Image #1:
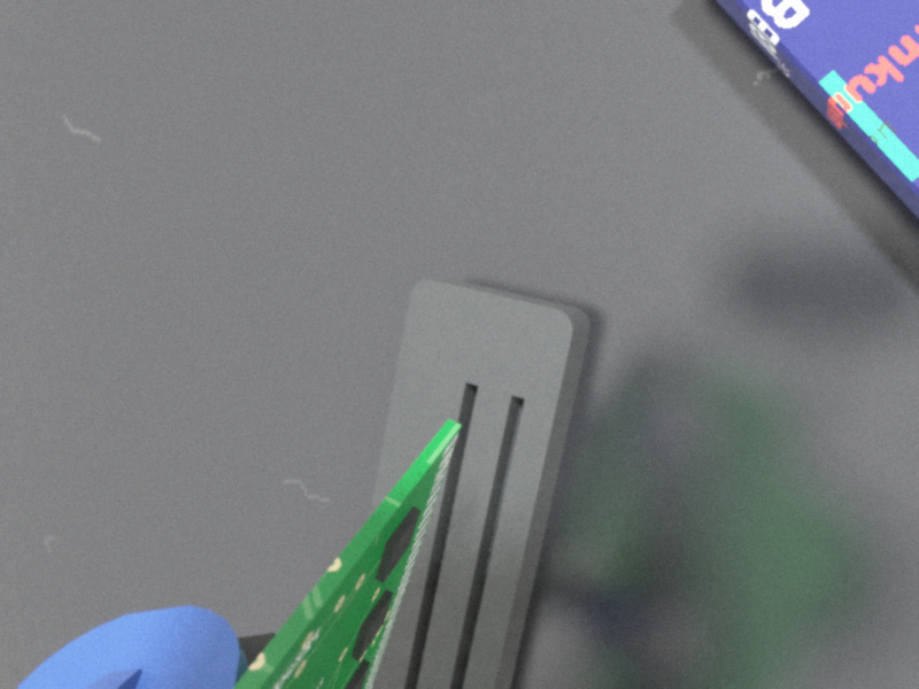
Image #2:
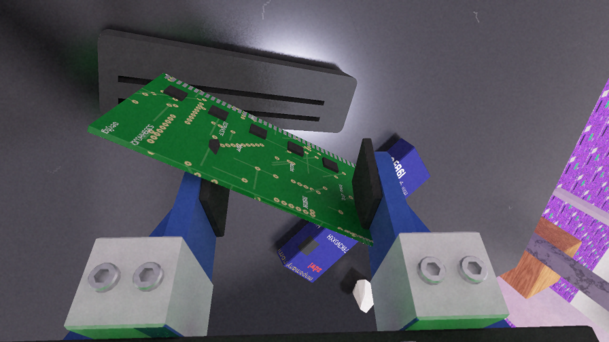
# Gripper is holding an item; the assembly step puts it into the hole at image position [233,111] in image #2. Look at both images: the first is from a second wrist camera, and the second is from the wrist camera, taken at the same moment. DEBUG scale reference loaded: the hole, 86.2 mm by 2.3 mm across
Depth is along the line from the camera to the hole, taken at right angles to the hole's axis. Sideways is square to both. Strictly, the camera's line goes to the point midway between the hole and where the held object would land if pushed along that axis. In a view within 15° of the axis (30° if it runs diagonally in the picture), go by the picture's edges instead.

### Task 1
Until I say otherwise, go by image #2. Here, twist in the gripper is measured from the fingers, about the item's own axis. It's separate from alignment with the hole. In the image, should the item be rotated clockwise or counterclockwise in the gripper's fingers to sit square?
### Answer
counterclockwise

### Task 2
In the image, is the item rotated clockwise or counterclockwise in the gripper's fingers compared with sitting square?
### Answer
clockwise

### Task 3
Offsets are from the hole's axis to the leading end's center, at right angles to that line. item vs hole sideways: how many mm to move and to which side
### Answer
10 mm, left

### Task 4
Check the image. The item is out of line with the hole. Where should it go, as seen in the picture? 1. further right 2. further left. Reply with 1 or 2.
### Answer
2

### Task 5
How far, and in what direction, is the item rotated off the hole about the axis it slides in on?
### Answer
14 degrees clockwise

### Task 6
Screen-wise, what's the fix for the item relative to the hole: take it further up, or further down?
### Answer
Take it further down on the screen.

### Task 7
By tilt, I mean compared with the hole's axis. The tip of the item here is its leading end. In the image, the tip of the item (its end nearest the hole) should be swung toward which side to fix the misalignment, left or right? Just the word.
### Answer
left

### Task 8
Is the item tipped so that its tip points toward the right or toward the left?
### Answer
Its tip points toward the right.
